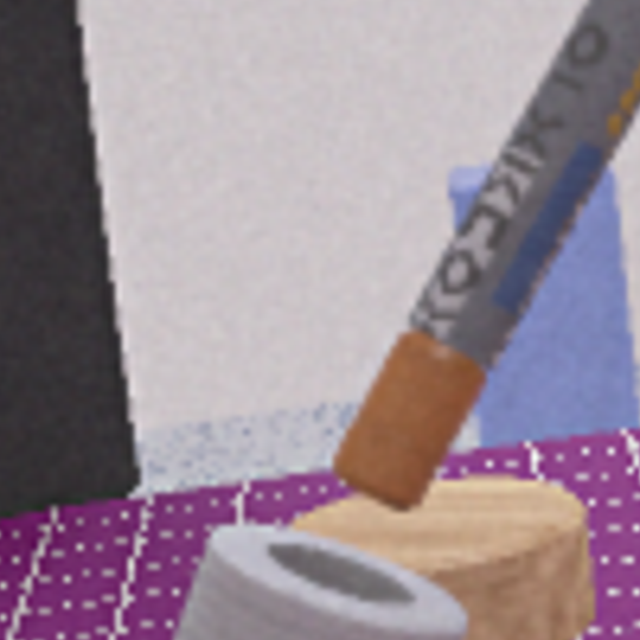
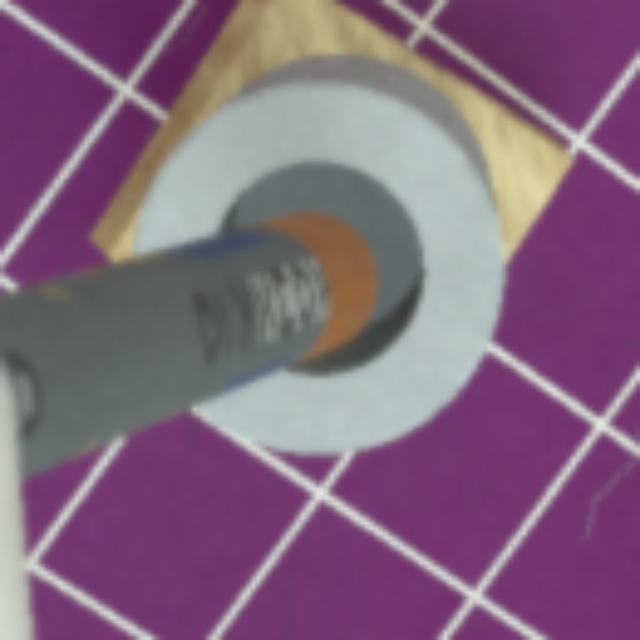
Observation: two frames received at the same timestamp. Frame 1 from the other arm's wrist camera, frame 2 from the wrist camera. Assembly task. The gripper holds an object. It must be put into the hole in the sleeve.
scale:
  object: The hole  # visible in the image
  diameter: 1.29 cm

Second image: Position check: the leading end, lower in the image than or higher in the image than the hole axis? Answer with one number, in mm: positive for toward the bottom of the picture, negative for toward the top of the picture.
0.1
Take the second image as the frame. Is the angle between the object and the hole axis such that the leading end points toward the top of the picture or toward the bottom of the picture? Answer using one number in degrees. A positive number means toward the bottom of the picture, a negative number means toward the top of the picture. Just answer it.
0
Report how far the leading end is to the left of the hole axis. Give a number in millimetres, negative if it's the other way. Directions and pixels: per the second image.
0.0
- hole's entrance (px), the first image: (341, 574)
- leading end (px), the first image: (369, 495)
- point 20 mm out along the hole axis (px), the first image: (424, 343)
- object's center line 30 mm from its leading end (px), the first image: (550, 166)
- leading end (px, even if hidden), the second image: (313, 280)
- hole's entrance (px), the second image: (317, 268)
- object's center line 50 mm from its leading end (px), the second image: (73, 363)
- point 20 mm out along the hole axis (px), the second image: (306, 299)
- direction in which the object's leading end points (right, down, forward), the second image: [0.28, -0.03, 0.96]
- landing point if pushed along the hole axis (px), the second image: (317, 270)
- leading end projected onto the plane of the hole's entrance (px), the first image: (340, 574)
